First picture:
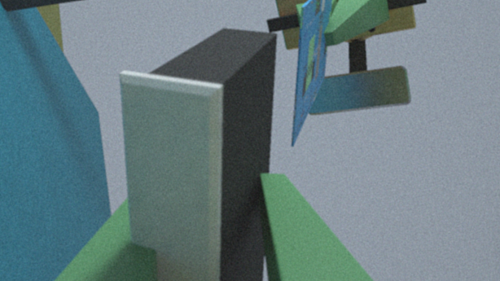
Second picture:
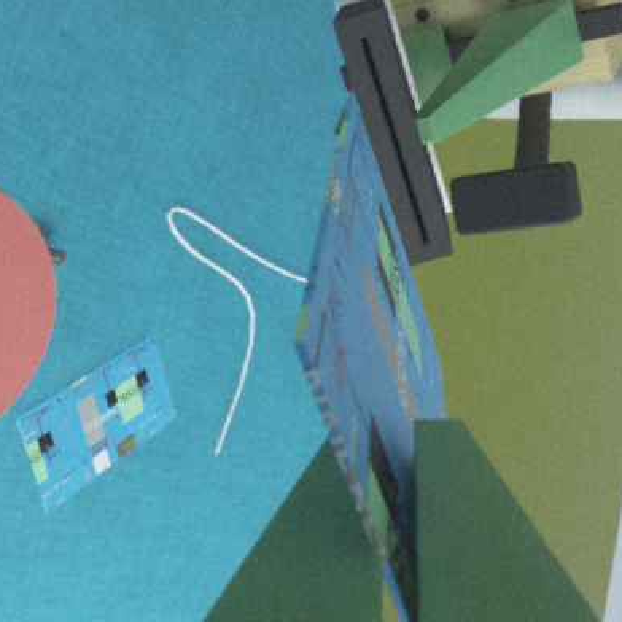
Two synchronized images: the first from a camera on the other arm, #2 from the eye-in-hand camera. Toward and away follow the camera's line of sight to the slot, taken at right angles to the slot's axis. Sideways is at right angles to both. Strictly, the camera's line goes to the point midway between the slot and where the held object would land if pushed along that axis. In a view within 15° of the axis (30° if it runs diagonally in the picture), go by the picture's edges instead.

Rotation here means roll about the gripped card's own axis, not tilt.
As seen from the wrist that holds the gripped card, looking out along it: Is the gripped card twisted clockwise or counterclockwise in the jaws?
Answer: Counterclockwise
